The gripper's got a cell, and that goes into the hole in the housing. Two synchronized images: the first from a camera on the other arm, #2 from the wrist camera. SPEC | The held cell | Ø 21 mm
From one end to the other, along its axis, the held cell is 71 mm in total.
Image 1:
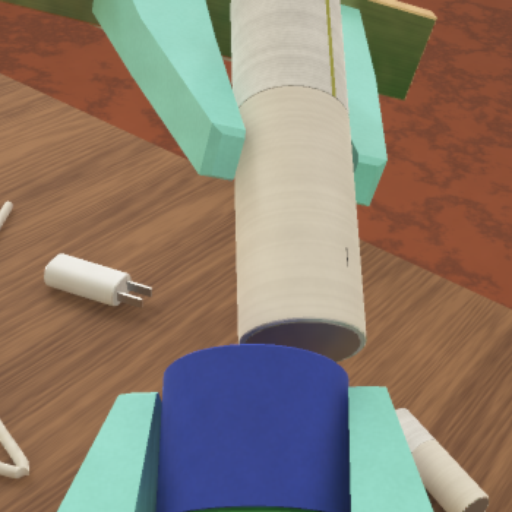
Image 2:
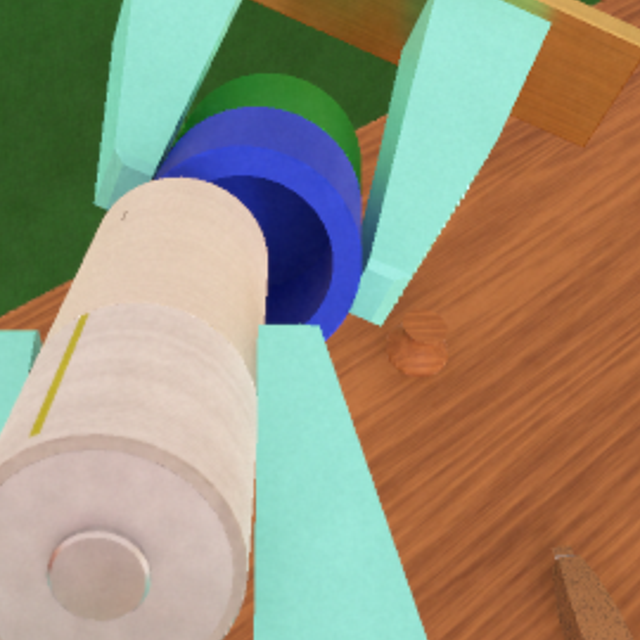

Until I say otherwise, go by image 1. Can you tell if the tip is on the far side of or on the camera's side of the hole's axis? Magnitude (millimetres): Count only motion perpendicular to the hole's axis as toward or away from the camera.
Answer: Far side, 0.3 mm
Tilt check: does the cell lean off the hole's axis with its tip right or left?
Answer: Right
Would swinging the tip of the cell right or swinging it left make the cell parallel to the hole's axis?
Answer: Left
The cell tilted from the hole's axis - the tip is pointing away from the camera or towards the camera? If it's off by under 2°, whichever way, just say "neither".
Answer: neither
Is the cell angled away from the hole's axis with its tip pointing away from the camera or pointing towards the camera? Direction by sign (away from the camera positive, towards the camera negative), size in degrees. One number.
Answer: 1
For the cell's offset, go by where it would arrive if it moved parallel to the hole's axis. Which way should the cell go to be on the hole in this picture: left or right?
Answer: left
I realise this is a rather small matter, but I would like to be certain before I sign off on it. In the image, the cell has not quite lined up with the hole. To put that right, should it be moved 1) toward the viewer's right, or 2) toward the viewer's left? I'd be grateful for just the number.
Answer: 2
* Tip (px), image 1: (302, 346)
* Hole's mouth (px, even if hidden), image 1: (256, 379)
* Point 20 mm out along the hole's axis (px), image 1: (258, 268)
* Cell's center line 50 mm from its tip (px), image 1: (290, 94)
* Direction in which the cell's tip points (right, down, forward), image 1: [0.06, 0.94, -0.33]
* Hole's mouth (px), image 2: (244, 262)
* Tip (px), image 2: (180, 261)
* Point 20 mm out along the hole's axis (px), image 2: (229, 318)
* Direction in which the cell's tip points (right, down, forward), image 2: [0.01, -0.35, 0.94]
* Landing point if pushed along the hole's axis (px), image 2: (186, 246)
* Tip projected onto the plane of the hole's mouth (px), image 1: (303, 380)
